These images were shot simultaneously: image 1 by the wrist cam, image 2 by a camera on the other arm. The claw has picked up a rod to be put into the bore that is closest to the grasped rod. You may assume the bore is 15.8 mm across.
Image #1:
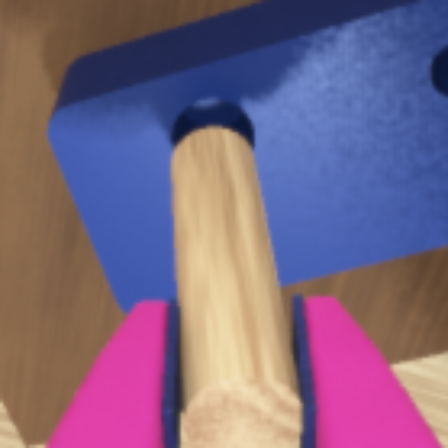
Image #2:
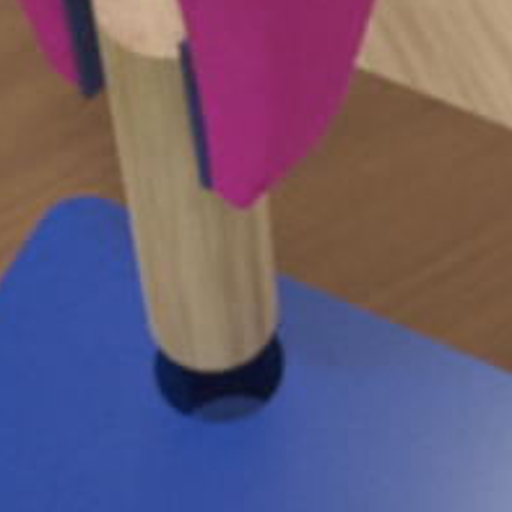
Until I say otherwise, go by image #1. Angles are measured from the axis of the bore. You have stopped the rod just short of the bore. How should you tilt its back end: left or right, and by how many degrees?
Left, 3°

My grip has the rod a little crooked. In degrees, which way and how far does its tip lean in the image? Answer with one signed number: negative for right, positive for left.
3°

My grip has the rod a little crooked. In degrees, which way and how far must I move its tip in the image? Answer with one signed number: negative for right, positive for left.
-3°
